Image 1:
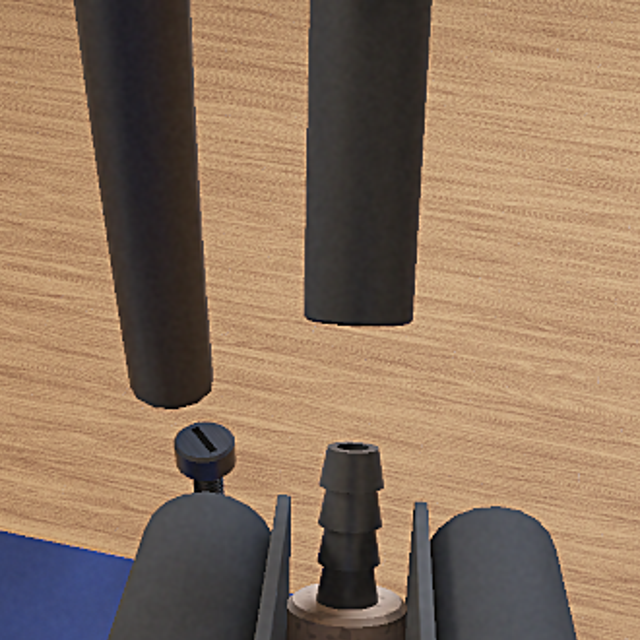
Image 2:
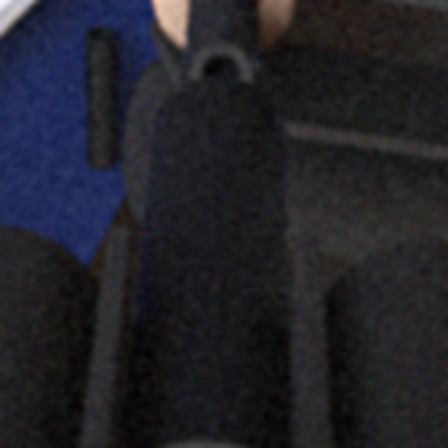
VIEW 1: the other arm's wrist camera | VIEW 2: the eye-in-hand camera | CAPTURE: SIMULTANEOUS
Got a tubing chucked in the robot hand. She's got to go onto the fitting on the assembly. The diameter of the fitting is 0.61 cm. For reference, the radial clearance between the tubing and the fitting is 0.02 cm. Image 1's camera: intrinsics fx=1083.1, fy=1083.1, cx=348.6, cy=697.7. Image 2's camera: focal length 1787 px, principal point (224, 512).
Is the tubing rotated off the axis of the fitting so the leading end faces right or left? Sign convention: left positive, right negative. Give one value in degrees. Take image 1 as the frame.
0.0

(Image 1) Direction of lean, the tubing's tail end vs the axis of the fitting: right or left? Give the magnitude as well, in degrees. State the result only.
0.0°
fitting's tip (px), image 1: (353, 447)
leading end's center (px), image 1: (358, 320)
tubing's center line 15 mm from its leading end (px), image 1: (365, 127)
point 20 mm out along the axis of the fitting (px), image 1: (362, 207)
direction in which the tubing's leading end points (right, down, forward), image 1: [-0.04, 0.91, 0.42]
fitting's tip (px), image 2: (221, 73)
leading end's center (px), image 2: (218, 136)
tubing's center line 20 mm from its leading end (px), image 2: (213, 278)
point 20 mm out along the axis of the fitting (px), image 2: (216, 196)
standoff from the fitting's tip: 11.0 mm
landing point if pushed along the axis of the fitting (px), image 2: (220, 73)
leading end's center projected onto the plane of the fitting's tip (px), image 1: (353, 447)

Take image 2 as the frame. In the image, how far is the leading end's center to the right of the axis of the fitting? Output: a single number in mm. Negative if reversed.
0.0
